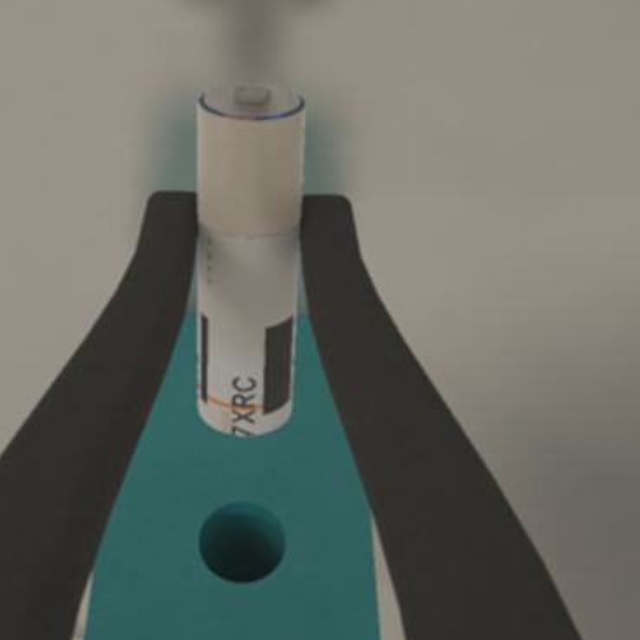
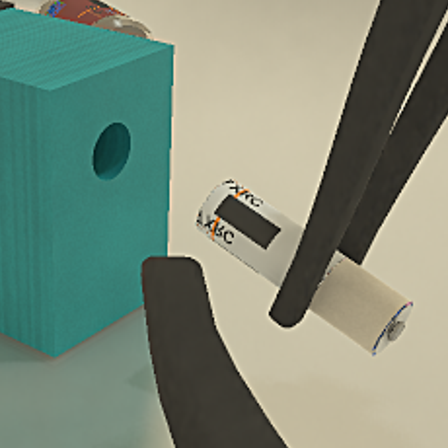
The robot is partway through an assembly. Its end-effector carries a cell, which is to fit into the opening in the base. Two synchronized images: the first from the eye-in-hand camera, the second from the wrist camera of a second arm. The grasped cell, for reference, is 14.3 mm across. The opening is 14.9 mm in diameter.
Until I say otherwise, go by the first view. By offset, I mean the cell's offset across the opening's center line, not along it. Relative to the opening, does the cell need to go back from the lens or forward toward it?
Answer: Forward toward the lens, 5.2 mm.

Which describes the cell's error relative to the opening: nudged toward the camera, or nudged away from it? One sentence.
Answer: It's nudged away from the camera.

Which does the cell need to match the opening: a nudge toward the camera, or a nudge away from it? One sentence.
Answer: It needs a nudge toward the camera.

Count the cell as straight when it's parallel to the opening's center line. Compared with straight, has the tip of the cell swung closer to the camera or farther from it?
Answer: closer
